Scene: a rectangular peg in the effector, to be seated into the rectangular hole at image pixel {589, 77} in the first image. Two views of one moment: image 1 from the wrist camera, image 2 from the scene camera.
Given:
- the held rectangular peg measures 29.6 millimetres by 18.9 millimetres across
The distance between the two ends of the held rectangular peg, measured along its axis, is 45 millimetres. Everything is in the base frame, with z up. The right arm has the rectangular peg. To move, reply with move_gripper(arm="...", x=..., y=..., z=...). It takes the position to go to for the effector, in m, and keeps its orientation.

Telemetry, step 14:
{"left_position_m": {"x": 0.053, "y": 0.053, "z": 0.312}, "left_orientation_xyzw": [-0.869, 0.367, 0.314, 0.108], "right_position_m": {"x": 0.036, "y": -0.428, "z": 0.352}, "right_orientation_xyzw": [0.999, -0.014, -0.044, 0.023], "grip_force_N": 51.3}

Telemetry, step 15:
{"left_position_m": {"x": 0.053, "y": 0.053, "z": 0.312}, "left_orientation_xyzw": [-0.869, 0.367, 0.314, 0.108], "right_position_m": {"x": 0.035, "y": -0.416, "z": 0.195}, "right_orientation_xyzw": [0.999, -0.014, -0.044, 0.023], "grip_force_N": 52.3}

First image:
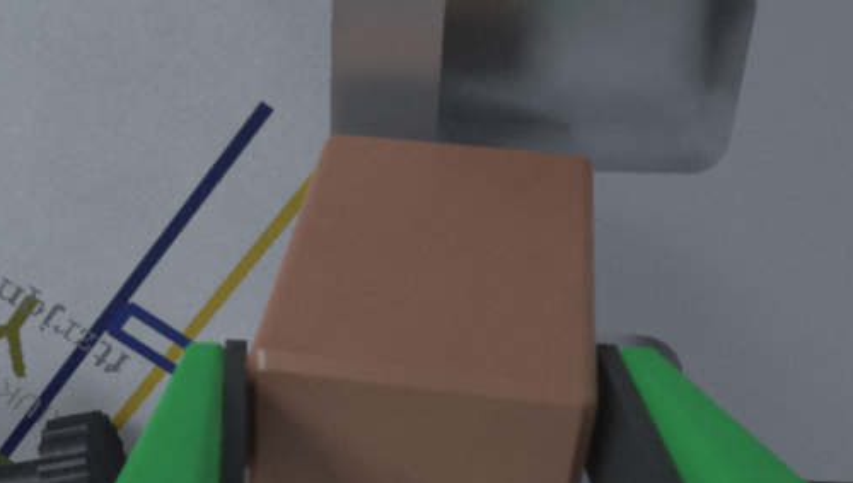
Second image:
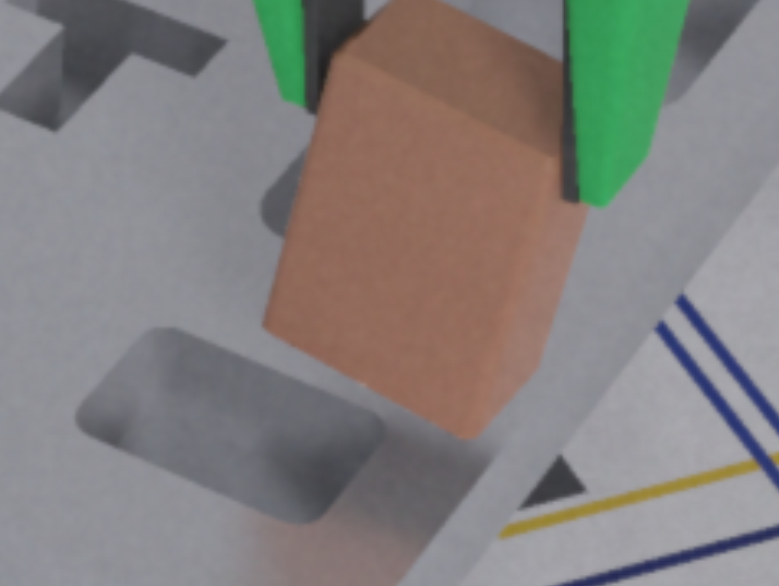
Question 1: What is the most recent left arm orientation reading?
[-0.869, 0.367, 0.314, 0.108]
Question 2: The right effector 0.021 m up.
move_gripper(arm="right", x=0.035, y=-0.416, z=0.216)
